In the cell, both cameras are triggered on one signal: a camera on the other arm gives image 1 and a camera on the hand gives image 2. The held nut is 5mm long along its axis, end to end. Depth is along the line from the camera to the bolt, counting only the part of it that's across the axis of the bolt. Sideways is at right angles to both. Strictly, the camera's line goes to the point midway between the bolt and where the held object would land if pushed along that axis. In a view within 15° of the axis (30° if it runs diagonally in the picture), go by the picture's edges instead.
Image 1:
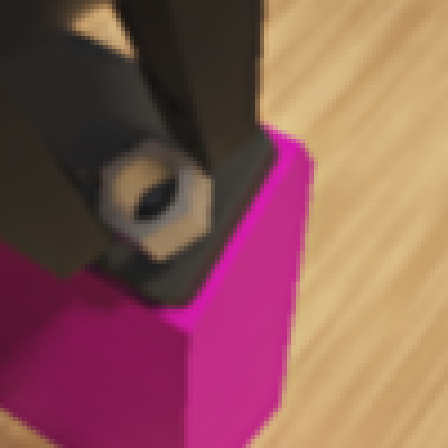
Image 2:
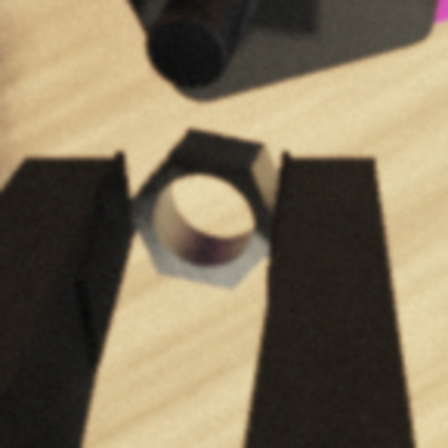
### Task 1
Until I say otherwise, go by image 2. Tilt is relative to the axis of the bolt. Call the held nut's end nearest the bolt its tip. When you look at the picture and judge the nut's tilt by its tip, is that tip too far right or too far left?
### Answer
The tip is too far right.
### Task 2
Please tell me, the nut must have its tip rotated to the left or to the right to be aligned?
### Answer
To the left.
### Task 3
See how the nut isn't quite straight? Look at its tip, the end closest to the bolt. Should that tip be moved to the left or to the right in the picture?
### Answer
Left
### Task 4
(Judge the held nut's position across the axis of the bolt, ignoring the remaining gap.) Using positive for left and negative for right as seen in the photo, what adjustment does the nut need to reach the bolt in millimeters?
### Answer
+6 mm
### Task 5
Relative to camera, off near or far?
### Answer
Far
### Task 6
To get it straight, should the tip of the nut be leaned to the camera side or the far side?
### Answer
Lean it 10° to the camera side.
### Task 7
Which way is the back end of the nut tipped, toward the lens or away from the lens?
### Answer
Toward the lens
